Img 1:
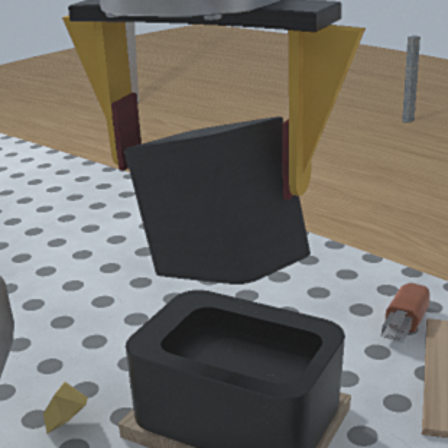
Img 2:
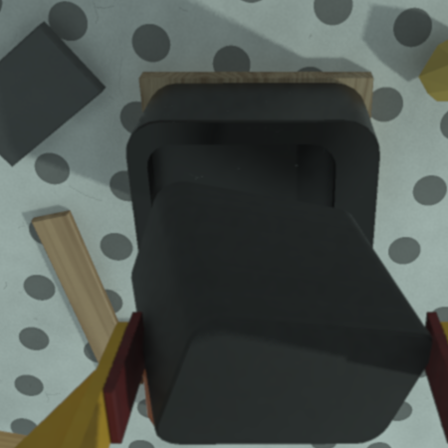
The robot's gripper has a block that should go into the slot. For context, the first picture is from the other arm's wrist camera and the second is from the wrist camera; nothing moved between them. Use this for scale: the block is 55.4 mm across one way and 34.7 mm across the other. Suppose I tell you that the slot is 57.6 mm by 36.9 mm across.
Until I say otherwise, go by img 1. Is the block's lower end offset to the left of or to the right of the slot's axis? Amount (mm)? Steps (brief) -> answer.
Leading end at [230, 264], slot at [241, 342]
Gap along the axis ≈ 34.4 mm
Pushed straight in, it lands at [232, 344]
Its miss has a component of 9.6 px to the left
Scale that way ≈ 2.61 px/mm
Offset = 9.6 / 2.61 = 3.7 mm
Final answer: left, 3.7 mm

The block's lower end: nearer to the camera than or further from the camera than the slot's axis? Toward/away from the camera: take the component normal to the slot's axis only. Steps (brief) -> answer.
Img 1: leading end at [230, 264], slot at [241, 342]
Img 2: leading end at [245, 249], slot at [242, 199]
Let g be the gap along the axis, d the offset away from img 1's camera, and s the offset to the right in img 1
s ≈ -3.7 mm
In img 1 it looks 27.8 mm out along the axis: 0.83 g + 0.56 d = 27.8
In img 2 it looks 2.3 mm across the axis (right is positive): 0.57 d - 0.82 s = 2.3
Solving: g = 34.4 mm, d = -1.3 mm
Final answer: nearer

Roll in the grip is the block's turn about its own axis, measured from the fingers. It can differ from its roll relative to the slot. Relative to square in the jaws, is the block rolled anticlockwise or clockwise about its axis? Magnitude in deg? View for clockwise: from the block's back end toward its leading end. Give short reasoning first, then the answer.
Across its leading end, its midline runs from [194, 280] to [263, 250]
Square in the fingers, that would run from [207, 280] to [250, 250]
So it's rolled about 22° clockwise
Final answer: clockwise, 22°

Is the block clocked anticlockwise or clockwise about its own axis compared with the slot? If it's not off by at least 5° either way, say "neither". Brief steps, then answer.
Across its leading end, its midline runs from [194, 280] to [263, 250]
Matched to the slot, that would run from [207, 280] to [251, 250]
So it's rolled about 21° clockwise
Final answer: clockwise

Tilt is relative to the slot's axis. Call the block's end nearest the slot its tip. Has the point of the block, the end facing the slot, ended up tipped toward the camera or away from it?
Toward the camera

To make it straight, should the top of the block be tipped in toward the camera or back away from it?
It should be tipped 13 degrees in toward the camera.

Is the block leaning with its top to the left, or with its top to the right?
Top to the left

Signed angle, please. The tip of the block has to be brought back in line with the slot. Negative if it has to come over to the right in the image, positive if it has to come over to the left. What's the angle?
12°
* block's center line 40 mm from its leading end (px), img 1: [205, 155]
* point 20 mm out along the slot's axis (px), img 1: [241, 297]
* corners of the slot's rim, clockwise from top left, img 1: [152, 348], [199, 303], [328, 335], [292, 388]
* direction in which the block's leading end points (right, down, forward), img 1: [0.21, 0.93, 0.31]
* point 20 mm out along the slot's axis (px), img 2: [239, 231]
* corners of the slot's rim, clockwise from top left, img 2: [144, 144], [337, 144], [332, 249], [156, 249]
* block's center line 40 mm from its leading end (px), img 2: [290, 360]
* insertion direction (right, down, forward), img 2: [0.00, -0.48, 0.88]
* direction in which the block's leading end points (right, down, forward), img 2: [-0.28, -0.55, 0.79]
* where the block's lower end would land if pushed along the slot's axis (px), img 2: [251, 191]
